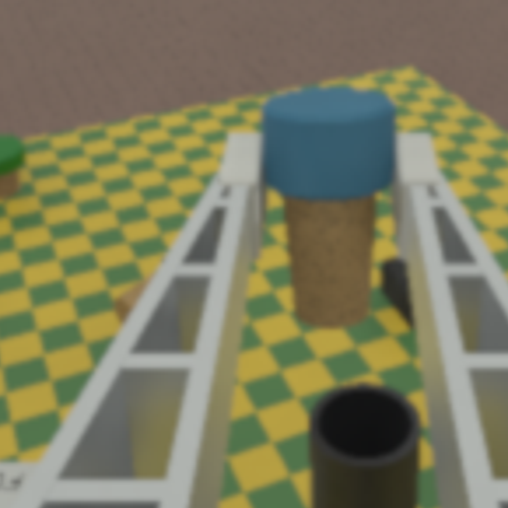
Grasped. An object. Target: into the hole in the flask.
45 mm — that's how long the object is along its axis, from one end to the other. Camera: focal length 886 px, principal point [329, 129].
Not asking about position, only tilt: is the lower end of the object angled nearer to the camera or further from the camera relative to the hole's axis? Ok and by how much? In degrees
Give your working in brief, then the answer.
If it were straight, the object would be seen about 52° from end-on
It's seen about 63° from end-on
Its upper end leans 63 - 52 = 11° further from the camera, so its lower end points nearer to the camera
=> 11° nearer
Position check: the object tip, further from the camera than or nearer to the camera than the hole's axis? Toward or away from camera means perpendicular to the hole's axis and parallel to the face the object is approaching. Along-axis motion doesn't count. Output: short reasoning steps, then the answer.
Lower end at [331, 311], hole at [364, 422]
Gap along the axis ≈ 17.1 mm
Pushed straight in, it lands at [332, 374]
Its miss has a component of 47.7 px further from the camera
Scale that way ≈ 3.38 px/mm
Offset = 47.7 / 3.38 = 14.1 mm
=> further
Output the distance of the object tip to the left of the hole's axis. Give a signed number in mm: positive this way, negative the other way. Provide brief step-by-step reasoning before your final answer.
Lower end at [331, 311], hole at [364, 422]
Gap along the axis ≈ 17.1 mm
Pushed straight in, it lands at [332, 374]
Its miss has a component of 32.8 px to the left
Scale that way ≈ 4.74 px/mm
Offset = 32.8 / 4.74 = 6.9 mm
=> 6.9
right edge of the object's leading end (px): [369, 310]
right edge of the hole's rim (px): [412, 422]
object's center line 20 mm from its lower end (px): [330, 221]
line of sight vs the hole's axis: 45°
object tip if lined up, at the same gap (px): [365, 356]
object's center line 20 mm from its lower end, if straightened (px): [331, 230]
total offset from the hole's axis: 15.7 mm
